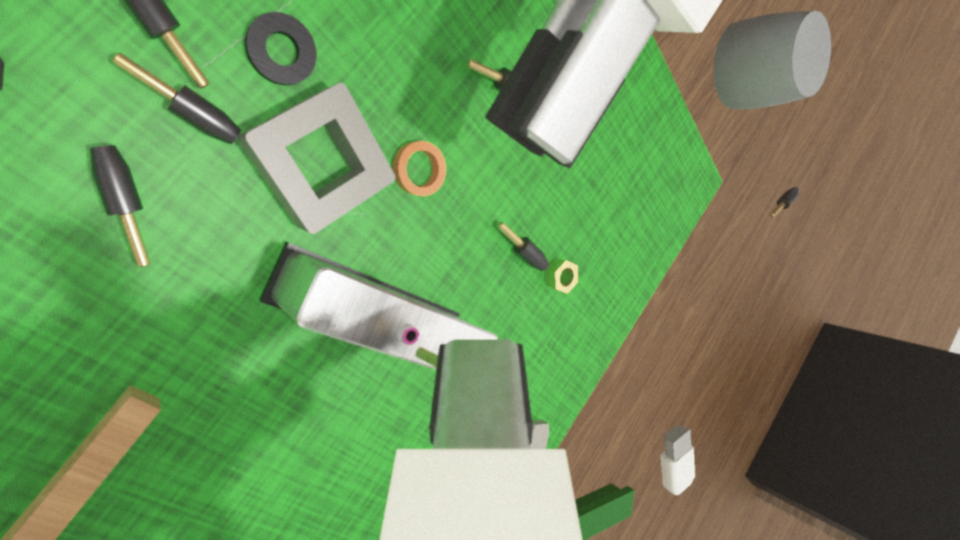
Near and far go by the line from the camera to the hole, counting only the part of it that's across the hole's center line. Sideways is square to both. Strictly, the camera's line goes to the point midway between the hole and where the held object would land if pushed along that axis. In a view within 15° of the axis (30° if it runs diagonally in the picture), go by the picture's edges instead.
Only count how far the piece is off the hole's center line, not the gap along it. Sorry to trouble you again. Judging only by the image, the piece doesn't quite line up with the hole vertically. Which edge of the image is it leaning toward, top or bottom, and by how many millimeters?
Bottom, 3 mm
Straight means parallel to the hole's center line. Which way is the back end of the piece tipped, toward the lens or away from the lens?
Away from the lens
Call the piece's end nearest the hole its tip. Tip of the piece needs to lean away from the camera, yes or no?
Yes
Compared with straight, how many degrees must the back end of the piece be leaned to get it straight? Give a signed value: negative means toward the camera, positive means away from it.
-20°
